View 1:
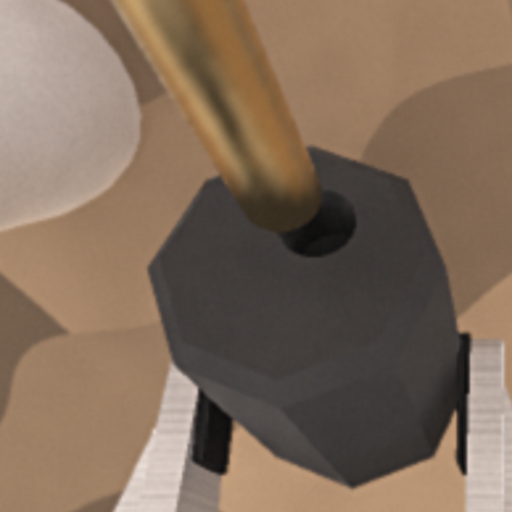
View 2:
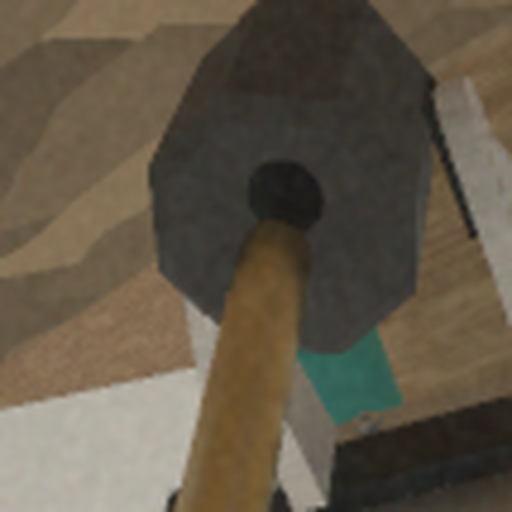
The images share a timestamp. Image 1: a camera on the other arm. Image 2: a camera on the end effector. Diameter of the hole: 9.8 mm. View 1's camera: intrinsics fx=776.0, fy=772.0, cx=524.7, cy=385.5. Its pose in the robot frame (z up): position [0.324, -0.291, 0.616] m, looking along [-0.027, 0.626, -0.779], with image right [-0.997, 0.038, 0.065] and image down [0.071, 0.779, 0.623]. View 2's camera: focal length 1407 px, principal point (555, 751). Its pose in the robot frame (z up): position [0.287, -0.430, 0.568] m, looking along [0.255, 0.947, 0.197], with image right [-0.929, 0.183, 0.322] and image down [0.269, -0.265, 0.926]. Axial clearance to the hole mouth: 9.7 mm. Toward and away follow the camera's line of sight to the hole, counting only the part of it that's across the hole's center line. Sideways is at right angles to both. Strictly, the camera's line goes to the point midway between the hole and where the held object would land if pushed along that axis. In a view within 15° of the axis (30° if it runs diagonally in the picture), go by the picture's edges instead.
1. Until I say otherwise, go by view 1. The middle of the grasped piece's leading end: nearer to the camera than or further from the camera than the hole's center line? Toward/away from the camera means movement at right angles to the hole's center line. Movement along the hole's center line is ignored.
Nearer
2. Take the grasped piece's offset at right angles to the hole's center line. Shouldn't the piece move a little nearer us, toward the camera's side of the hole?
No
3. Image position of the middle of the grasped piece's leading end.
(281, 196)
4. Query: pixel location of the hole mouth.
(316, 222)
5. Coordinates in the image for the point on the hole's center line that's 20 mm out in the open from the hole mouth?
(266, 111)
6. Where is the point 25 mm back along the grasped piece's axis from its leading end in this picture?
(194, 26)
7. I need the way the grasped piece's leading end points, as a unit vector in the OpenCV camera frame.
[-0.02, 0.31, 0.95]
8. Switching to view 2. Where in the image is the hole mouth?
(285, 198)
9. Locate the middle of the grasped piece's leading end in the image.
(276, 255)
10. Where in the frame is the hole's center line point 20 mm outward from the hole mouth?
(263, 268)
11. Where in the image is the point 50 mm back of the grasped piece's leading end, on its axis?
(226, 496)
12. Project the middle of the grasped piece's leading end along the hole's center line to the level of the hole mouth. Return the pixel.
(286, 221)
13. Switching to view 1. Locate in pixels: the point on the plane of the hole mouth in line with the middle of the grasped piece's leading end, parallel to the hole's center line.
(305, 242)
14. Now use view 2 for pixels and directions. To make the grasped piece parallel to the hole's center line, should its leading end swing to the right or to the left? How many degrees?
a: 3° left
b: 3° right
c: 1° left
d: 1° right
b
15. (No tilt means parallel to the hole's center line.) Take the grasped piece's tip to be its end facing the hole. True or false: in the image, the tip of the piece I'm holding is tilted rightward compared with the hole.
False
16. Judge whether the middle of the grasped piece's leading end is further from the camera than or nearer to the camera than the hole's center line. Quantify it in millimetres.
Further, 2.9 mm
